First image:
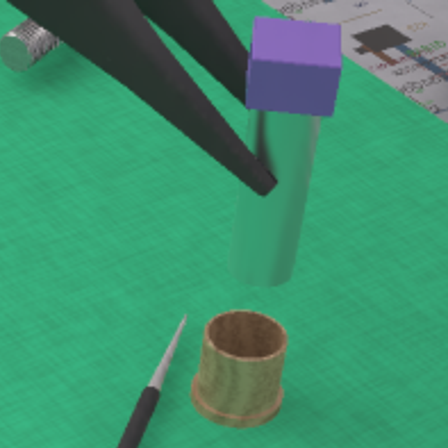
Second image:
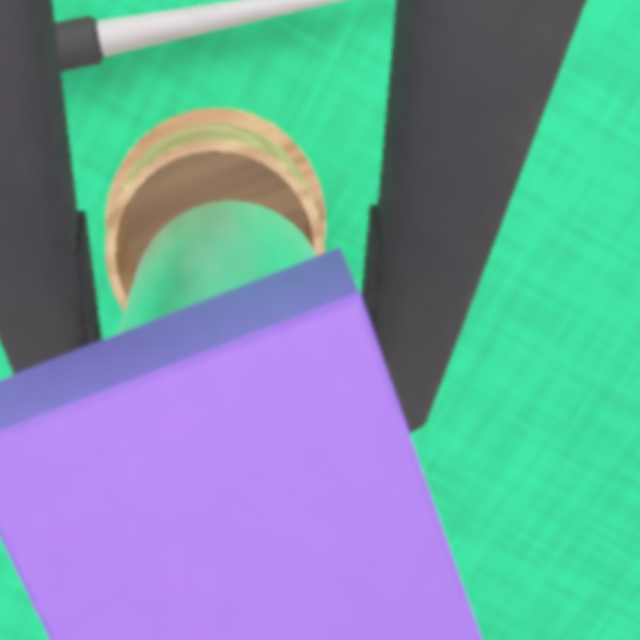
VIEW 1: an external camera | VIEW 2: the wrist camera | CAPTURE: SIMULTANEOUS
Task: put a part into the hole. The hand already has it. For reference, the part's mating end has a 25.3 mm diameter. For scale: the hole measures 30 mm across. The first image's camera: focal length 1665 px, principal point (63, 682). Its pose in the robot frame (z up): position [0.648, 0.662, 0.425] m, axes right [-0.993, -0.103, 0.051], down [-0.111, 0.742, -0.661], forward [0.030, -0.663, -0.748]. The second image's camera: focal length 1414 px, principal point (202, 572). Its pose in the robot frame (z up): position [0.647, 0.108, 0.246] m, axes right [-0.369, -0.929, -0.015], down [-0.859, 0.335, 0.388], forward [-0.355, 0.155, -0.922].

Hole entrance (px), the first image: (246, 334)
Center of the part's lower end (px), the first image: (260, 267)
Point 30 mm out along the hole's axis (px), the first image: (256, 269)
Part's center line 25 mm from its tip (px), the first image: (269, 209)
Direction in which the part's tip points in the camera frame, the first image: [-0.05, 0.66, 0.75]
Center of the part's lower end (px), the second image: (229, 299)
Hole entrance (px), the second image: (214, 254)
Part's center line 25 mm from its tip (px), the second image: (229, 345)
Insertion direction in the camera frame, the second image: [0.01, -0.39, 0.92]
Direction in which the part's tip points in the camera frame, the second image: [0.02, -0.39, 0.92]
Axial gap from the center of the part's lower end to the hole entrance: 30 mm
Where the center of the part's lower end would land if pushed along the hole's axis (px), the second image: (228, 257)
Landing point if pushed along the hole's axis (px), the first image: (249, 332)
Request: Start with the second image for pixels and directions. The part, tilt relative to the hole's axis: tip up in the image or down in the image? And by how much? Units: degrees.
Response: 0 degrees
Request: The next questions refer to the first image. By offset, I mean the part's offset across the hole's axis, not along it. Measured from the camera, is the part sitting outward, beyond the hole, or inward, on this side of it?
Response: Outward
